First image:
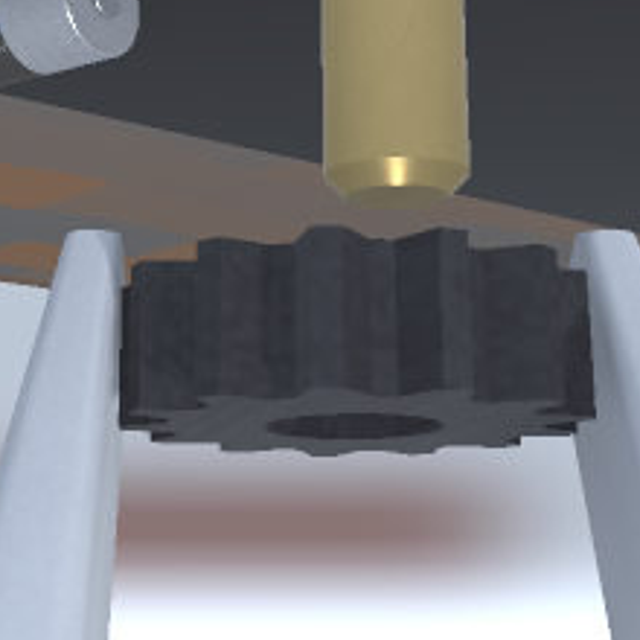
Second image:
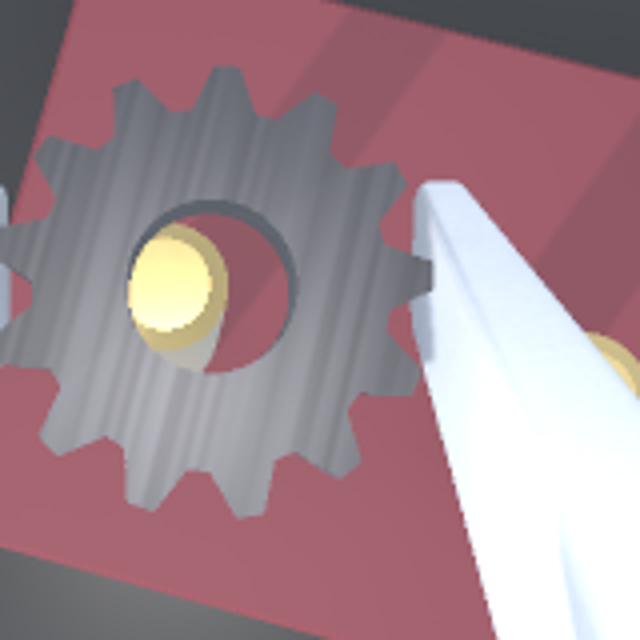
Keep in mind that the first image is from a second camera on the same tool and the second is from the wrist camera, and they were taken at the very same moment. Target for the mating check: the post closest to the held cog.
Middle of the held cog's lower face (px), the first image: [351, 287]
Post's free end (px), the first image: [397, 197]
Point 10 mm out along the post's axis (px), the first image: [399, 304]
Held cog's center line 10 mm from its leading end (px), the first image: [353, 398]
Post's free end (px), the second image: [164, 283]
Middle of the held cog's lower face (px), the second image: [209, 294]
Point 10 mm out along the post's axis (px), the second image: [163, 271]
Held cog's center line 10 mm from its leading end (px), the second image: [211, 287]
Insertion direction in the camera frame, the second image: [0.00, 0.29, 0.96]
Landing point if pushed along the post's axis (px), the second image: [207, 303]
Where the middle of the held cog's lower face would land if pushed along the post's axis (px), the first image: [349, 192]

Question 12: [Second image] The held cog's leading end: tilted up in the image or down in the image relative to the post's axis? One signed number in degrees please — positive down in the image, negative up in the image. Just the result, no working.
-3

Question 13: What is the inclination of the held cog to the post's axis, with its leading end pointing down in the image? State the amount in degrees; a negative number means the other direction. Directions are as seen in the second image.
-3

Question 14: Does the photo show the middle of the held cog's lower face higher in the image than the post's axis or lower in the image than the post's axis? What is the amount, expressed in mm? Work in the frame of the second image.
2 mm lower

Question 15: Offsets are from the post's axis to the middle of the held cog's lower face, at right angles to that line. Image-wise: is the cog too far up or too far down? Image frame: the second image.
Too far down

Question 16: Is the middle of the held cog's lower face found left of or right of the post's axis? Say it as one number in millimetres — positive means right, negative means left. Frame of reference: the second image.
5

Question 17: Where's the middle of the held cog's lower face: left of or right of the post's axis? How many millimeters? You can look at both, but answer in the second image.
5 mm right
